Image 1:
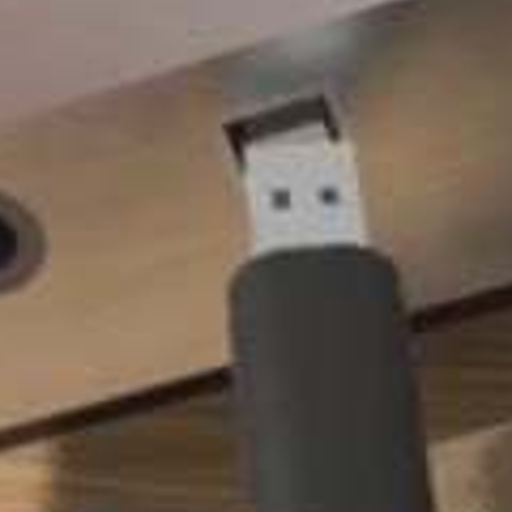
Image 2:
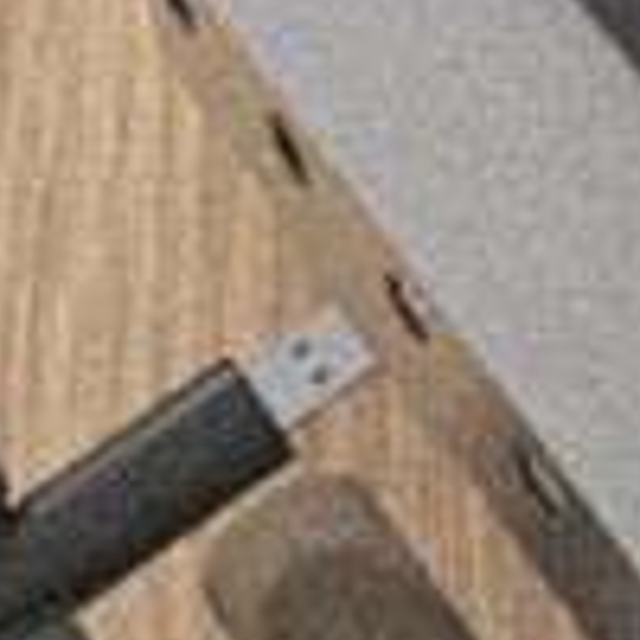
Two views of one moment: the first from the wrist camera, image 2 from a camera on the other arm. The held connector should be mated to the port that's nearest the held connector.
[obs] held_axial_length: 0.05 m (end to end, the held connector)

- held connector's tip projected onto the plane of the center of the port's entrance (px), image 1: (297, 134)

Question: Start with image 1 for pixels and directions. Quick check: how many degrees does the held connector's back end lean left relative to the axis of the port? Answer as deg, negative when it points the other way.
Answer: -4.6

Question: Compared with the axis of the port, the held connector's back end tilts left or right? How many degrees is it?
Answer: right, 4.6°
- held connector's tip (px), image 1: (298, 177)
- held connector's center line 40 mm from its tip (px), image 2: (38, 564)
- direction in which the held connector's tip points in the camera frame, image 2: [0.80, -0.57, 0.18]

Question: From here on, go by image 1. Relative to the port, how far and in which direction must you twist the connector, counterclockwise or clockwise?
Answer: Twist it 18.1° counterclockwise.

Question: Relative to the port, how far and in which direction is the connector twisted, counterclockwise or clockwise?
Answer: It's twisted 18.1° clockwise.
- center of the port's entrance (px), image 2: (407, 310)
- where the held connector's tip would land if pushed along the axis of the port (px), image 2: (412, 311)

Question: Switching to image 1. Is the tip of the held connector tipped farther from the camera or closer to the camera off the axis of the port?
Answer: closer

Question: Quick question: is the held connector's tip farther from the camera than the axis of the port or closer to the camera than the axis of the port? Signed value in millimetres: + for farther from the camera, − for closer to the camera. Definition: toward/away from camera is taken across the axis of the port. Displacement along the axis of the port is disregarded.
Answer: -1.4

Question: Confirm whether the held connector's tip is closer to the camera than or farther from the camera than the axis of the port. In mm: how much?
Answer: closer, 1.4 mm
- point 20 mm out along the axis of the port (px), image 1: (290, 293)
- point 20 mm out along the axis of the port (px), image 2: (240, 395)
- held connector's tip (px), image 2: (360, 338)
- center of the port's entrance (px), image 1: (288, 149)
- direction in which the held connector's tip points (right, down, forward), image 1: [-0.11, -0.83, 0.54]

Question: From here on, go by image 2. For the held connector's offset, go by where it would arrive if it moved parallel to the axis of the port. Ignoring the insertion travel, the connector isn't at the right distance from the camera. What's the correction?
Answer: Move it farther from the camera.

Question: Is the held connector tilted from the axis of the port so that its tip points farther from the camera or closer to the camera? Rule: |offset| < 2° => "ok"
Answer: closer

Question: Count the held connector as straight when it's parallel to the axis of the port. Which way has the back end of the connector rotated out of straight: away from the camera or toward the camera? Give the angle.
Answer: Away from the camera, 13.0°
